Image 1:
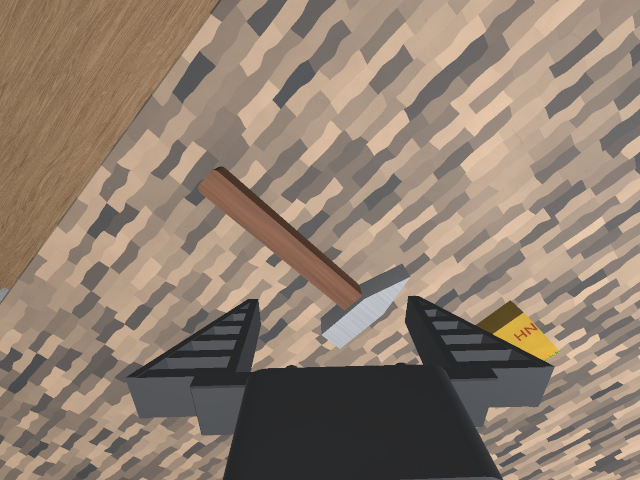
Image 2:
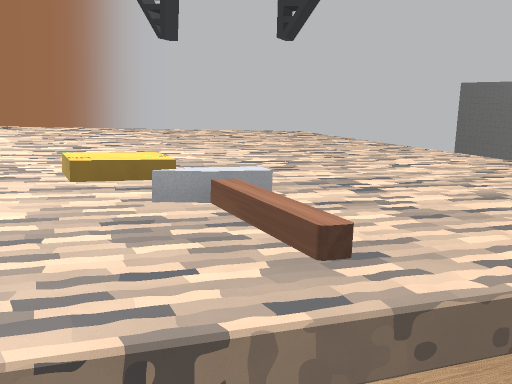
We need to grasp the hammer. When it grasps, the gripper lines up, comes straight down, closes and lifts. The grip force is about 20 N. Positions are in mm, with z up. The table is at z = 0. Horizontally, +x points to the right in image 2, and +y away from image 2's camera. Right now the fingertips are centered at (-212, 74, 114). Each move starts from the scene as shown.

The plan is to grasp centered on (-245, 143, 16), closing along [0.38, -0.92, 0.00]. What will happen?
It's held firmly, and lifts cleanly.

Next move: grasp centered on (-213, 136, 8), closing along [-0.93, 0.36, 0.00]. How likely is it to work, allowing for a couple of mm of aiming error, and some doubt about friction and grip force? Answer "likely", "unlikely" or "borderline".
unlikely

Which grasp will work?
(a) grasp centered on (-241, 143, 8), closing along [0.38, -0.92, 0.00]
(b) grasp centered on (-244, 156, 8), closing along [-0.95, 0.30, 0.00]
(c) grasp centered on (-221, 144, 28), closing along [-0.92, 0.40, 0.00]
(a)

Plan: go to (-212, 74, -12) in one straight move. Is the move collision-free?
No

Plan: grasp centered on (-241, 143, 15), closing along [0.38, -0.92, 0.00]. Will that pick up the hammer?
Yes

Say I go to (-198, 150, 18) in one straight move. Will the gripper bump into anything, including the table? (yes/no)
yes
